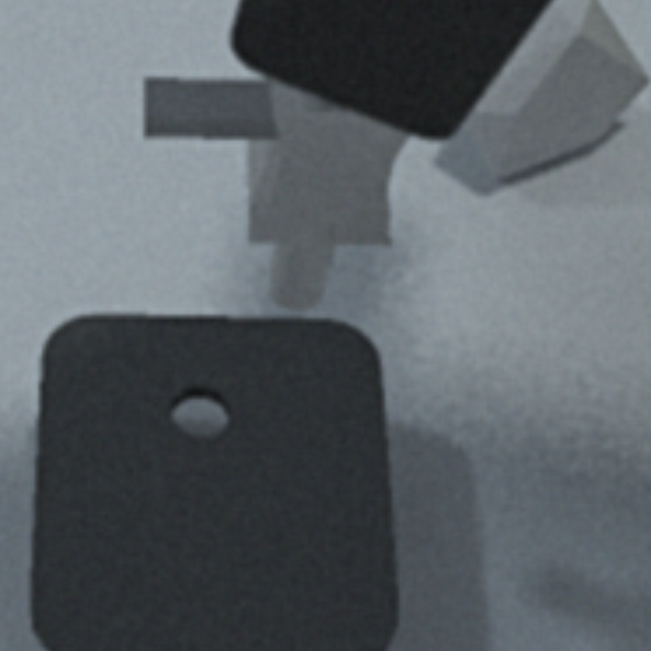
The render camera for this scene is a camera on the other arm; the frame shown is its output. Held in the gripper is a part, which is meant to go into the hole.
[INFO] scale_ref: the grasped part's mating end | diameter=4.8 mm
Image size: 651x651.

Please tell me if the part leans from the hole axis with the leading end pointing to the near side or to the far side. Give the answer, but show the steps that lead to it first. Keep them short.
Leading end at (295, 287)
20 mm back along its center line: (327, 149)
If it were straight, that would be at (323, 124)
The difference has a component of 23.4 px to the near side
At about 10.51 px/mm, that's 23.4 / 10.51 = 2.2 mm
Its top leans asin(2.2 / 20) = 6° that way, so its leading end points to the far side
=> far side

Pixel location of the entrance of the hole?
(201, 410)

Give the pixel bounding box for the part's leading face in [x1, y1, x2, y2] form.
[267, 262, 324, 312]

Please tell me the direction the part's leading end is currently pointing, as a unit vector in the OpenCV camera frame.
[-0.02, 0.40, 0.92]

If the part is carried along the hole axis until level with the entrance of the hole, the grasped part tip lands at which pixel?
(271, 424)

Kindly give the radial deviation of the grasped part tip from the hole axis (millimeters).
6.8 mm
